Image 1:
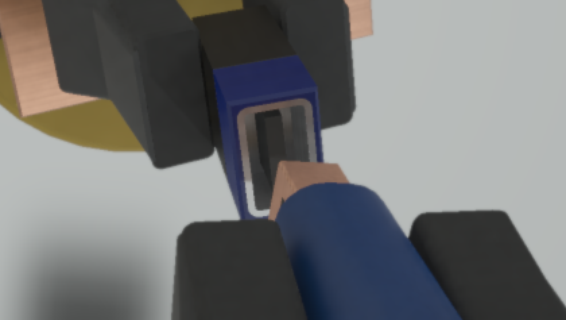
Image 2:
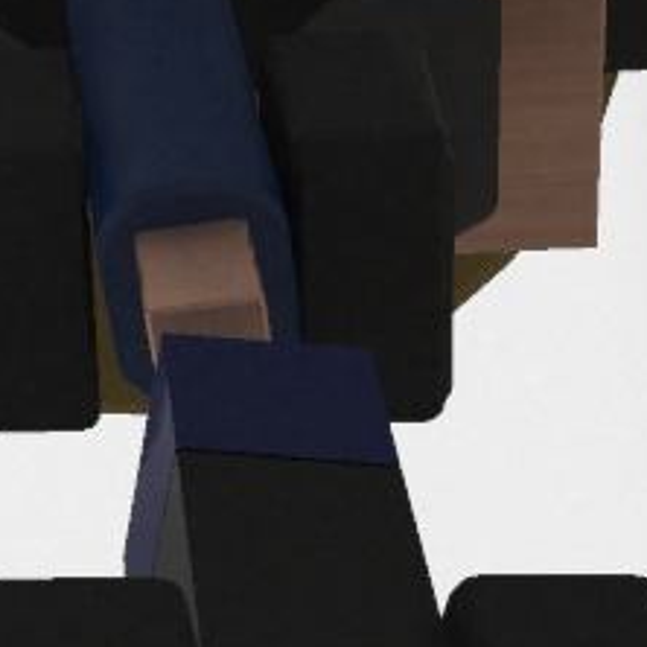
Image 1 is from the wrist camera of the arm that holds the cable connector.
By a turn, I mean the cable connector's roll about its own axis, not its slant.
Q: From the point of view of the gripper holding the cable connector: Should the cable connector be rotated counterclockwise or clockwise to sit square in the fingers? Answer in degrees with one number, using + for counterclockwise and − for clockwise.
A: 6
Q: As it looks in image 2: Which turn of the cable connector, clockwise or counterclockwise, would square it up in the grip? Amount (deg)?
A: 6° clockwise
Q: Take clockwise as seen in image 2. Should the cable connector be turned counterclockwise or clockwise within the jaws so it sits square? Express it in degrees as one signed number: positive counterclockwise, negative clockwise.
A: -6
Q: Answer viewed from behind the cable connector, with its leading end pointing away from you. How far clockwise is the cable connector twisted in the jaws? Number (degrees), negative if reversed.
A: 6
